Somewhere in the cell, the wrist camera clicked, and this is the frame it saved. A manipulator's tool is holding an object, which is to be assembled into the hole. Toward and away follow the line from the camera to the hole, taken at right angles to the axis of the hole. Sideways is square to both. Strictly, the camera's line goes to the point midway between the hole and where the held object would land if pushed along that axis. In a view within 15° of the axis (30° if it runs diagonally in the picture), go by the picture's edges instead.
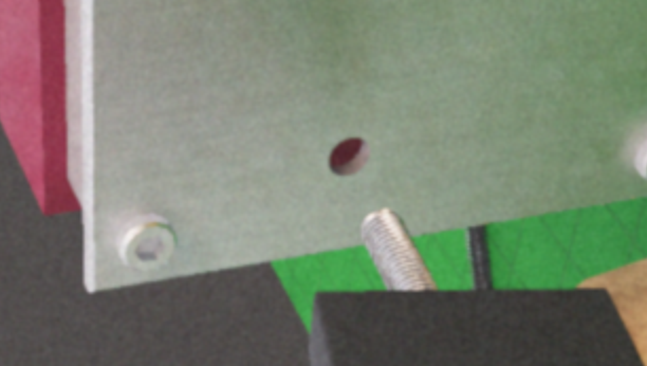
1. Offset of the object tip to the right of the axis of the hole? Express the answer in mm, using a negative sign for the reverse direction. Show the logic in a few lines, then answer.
Leading end at [381, 226], hole at [349, 156]
Gap along the axis ≈ 11.6 mm
Pushed straight in, it lands at [333, 160]
Its miss has a component of 14.8 px to the left
Scale that way ≈ 10.58 px/mm
Offset = 14.8 / 10.58 = 1.4 mm
Answer: -1.4
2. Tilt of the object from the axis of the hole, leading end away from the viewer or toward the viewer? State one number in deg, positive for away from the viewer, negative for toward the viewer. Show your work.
If it were straight, the object would be seen about 42° from end-on
It's seen about 38° from end-on
Its back end leans 42 - 38 = 4° toward the viewer, so its leading end points away from the viewer
Answer: 4
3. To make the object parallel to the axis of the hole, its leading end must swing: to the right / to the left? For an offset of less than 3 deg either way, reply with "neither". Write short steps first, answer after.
Leading end at [381, 226]
10 mm back along its center line: [413, 289]
If it were straight, that would be at [426, 288]
The difference has a component of 11.1 px to the left
At about 11.69 px/mm, that's 11.1 / 11.69 = 0.9 mm
Its back end leans asin(0.9 / 10) = 5° that way, so its leading end points to the right
Answer: Left
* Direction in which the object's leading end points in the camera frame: [-0.15, -0.62, 0.77]
